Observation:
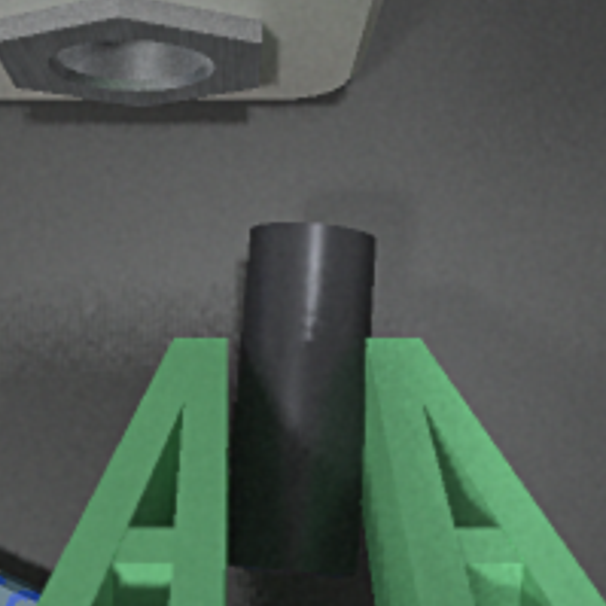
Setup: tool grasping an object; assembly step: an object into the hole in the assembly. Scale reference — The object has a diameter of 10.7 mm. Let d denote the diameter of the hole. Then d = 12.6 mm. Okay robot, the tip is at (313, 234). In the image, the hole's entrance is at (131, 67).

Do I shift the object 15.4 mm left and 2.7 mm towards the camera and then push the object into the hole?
No. Swing the object's back end 5 deg right, pivoting on its tip. Then make that move, and push it straight in.
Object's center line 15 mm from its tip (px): (300, 417)
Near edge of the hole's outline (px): (126, 43)
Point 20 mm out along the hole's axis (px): (125, 303)
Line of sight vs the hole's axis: 72 deg
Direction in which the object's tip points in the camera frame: [0.09, -0.96, 0.27]
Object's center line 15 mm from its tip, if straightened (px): (316, 418)
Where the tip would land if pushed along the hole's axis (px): (310, 77)
